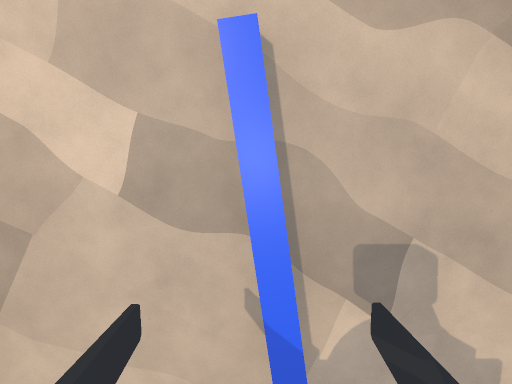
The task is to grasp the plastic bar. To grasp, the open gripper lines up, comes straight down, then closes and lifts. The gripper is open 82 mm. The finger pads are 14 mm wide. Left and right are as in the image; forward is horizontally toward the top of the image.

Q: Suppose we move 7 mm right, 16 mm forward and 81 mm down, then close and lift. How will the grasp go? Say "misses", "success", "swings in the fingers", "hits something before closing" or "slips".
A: success

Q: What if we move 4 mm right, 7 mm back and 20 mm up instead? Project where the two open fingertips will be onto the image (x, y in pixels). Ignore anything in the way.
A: (130, 377) and (407, 375)

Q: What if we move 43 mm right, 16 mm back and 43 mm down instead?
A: (259, 303) and (422, 302)

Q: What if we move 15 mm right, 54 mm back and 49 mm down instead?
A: (206, 363) and (360, 362)

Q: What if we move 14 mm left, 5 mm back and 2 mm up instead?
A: (99, 336) and (333, 334)

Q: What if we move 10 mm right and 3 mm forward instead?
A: (168, 311) and (399, 310)

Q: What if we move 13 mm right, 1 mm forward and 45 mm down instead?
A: (199, 268) and (365, 267)

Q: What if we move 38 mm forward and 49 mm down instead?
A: (172, 193) and (338, 193)
